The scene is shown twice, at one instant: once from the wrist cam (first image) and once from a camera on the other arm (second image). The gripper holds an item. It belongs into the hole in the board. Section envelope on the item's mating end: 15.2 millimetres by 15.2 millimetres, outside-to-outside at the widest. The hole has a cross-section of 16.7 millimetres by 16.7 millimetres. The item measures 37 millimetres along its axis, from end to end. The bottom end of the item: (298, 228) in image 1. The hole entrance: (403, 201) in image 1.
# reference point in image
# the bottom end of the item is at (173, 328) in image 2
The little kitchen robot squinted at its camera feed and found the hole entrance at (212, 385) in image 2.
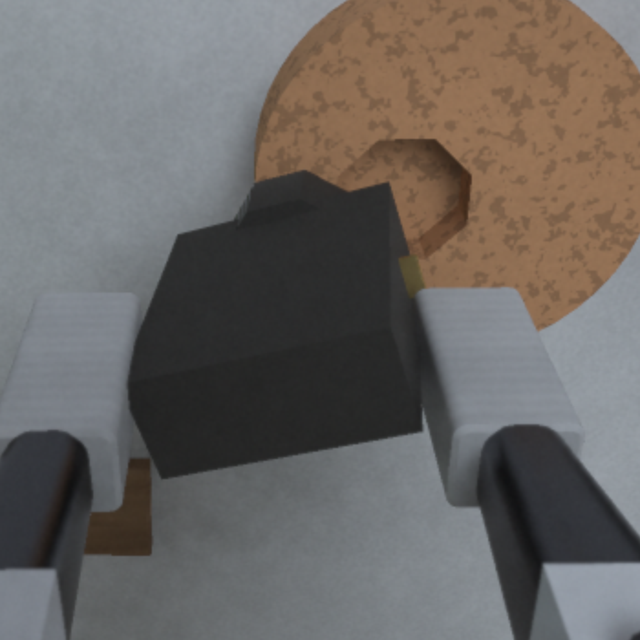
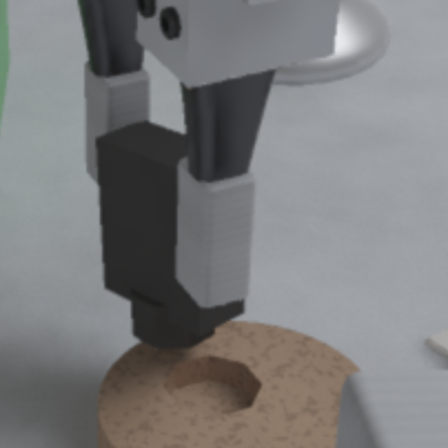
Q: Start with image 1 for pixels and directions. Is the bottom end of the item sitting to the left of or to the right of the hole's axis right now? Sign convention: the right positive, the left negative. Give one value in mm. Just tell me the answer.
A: -13.3

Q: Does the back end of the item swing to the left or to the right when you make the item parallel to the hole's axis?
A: Right
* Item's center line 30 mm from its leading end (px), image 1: (275, 367)
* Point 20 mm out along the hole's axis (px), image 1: (429, 280)
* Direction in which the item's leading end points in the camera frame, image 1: [0.12, -0.48, 0.87]
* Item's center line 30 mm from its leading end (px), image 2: (169, 181)
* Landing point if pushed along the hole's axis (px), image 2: (173, 346)
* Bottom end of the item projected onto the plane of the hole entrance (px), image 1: (297, 213)
